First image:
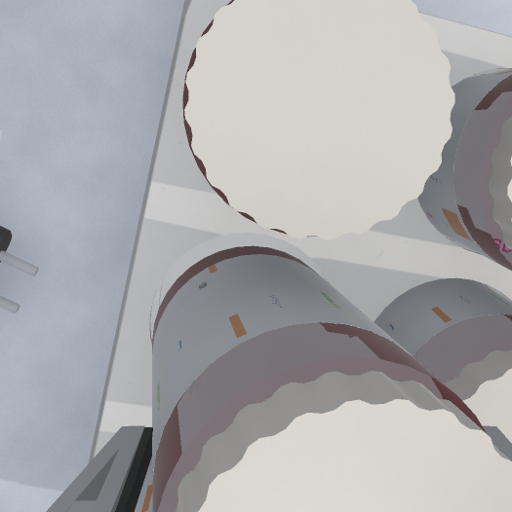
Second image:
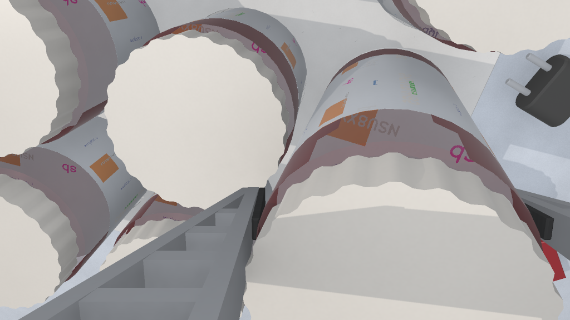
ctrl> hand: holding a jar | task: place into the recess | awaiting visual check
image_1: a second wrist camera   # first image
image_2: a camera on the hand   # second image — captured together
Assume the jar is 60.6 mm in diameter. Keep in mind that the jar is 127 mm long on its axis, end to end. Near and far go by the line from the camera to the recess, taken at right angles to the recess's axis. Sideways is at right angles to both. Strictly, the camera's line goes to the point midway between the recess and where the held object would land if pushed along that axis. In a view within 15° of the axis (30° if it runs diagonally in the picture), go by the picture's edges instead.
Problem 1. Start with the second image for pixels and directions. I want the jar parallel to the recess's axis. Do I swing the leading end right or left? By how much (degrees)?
6 degrees left
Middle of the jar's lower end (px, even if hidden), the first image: (248, 336)
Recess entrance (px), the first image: (245, 325)
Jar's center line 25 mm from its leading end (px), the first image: (259, 361)
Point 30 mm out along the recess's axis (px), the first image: (246, 354)
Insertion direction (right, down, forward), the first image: [-0.10, -0.15, 0.98]
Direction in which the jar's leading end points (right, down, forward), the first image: [-0.22, -0.14, 0.97]
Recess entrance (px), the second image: (385, 113)
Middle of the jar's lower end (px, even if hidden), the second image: (385, 113)
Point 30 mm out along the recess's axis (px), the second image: (394, 134)
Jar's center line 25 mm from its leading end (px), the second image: (385, 131)
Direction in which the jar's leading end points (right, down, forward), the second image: [0.22, -0.41, 0.89]
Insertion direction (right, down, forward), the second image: [0.10, -0.41, 0.91]
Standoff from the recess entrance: 6.4 mm
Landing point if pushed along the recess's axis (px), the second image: (383, 109)
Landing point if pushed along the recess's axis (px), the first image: (247, 331)
